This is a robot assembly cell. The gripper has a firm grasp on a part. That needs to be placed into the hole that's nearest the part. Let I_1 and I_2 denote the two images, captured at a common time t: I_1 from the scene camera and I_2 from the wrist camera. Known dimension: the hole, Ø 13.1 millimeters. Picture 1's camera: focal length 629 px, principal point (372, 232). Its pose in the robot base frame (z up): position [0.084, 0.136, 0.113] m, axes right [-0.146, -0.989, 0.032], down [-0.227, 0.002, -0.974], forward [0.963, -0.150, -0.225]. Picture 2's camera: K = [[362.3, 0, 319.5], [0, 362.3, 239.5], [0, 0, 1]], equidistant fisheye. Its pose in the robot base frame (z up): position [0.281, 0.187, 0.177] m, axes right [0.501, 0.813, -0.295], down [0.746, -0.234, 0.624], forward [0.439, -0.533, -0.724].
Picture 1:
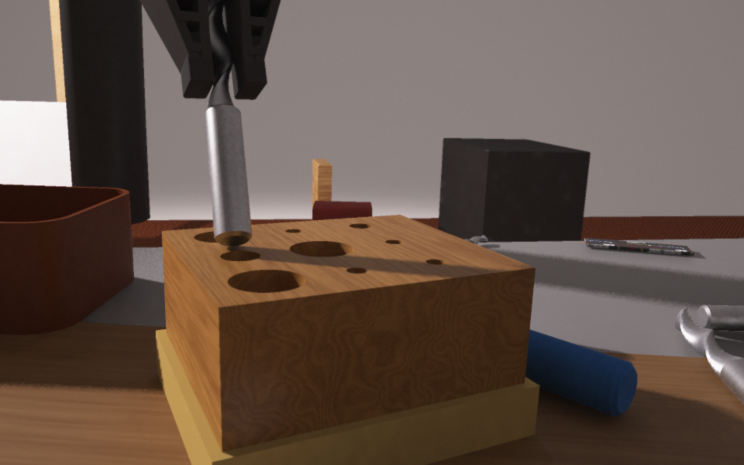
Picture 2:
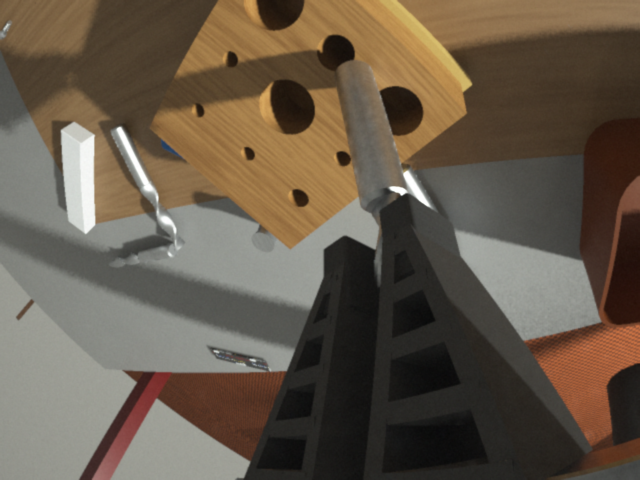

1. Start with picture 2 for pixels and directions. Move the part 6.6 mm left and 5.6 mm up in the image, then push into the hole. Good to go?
No. Tilt the part's back end 21.9° left and 24.8° up in the image, pivoting on its leading end. Then make that move, and push it straight in.
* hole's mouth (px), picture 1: (240, 255)
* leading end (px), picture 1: (233, 241)
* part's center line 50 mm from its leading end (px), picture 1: (223, 112)
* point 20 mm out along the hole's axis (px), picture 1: (239, 195)
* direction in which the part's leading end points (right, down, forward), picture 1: [0.15, 0.93, -0.33]
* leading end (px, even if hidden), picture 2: (352, 72)
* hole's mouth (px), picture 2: (335, 53)
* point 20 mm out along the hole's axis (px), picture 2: (317, 65)
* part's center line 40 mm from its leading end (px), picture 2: (377, 170)
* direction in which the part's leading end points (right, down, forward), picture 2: [-0.11, -0.91, 0.41]
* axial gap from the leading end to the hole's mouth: 3.0 mm
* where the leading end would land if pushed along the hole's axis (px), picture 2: (354, 70)
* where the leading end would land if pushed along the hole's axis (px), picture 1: (233, 249)
